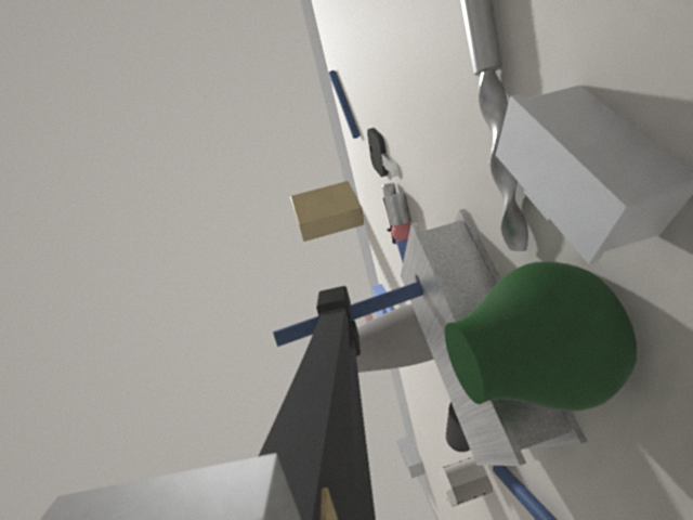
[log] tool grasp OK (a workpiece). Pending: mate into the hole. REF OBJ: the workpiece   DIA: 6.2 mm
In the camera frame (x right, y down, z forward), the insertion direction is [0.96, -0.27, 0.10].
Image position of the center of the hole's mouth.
(418, 282)

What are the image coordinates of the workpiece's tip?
(419, 288)

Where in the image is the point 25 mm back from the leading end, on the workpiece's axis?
(364, 308)

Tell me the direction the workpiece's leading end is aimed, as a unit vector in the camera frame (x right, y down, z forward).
[0.93, -0.30, 0.20]

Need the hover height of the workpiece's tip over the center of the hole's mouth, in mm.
0 mm

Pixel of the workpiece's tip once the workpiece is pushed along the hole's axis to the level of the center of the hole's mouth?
(420, 288)

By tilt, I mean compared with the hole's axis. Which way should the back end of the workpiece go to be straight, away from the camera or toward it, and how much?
Away from the camera, 5.6 degrees.

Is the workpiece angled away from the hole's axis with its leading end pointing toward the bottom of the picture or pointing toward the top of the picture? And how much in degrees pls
Up, 2.5°

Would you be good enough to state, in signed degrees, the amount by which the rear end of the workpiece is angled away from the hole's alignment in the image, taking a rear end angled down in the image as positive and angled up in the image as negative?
+2.5°
